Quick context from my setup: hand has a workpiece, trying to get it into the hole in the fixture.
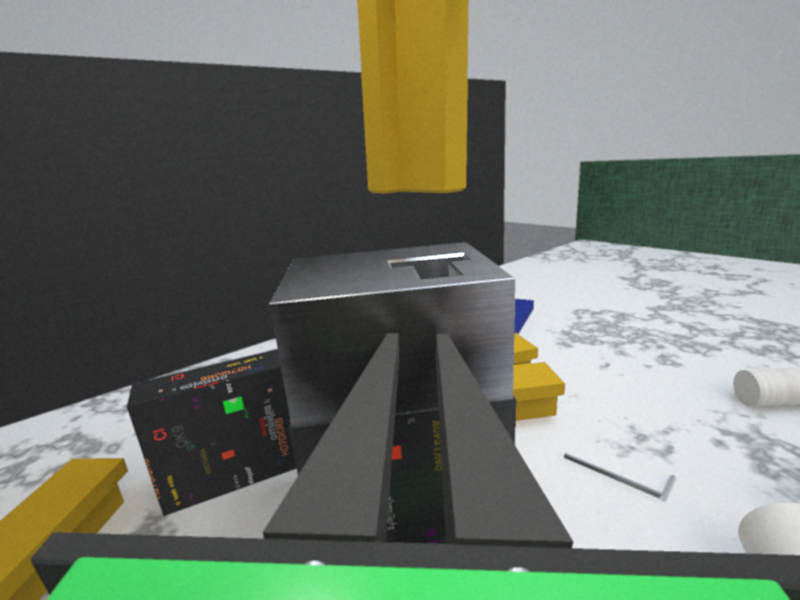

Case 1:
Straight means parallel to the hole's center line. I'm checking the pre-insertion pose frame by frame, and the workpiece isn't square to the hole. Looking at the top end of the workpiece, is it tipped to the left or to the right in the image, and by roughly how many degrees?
To the right, about 2°
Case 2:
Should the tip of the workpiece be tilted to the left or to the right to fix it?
The tip should be tilted to the right.
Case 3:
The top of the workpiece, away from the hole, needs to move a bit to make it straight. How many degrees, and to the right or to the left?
2° to the left
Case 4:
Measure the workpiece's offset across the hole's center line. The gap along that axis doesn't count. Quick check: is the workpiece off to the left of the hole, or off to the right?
It's off to the left.
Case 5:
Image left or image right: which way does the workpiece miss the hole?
Image left
